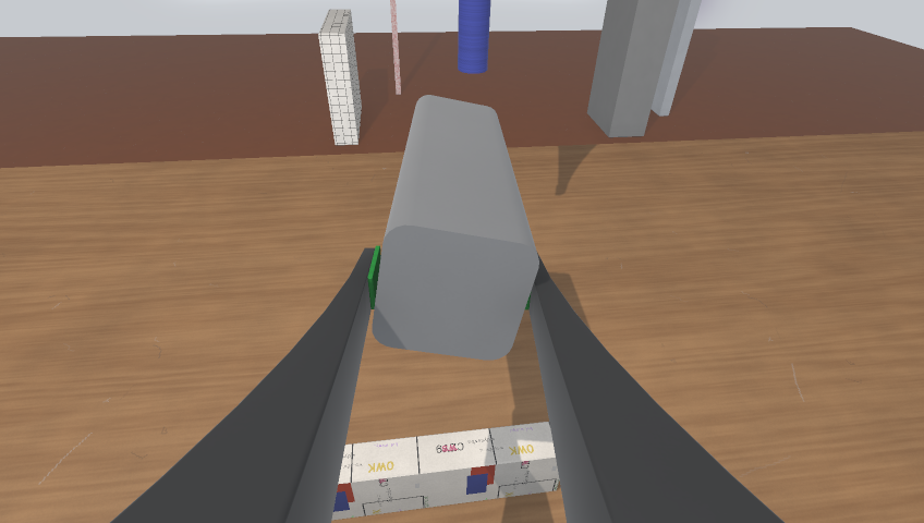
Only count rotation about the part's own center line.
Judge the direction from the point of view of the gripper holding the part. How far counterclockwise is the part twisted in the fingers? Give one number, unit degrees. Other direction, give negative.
-10

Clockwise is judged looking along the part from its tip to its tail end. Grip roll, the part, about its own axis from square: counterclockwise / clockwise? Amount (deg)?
10° counterclockwise

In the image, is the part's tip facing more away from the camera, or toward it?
away

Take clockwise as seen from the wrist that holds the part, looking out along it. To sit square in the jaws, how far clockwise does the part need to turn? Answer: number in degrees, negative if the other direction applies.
-10

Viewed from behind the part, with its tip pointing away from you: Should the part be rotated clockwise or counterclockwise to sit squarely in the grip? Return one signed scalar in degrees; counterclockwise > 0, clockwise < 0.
10
